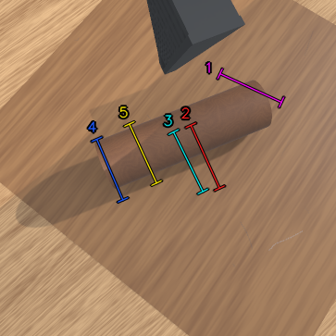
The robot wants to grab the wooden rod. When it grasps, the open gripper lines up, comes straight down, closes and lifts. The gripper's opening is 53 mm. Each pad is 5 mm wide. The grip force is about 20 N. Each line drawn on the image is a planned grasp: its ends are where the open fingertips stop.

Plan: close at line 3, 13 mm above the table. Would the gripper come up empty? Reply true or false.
true
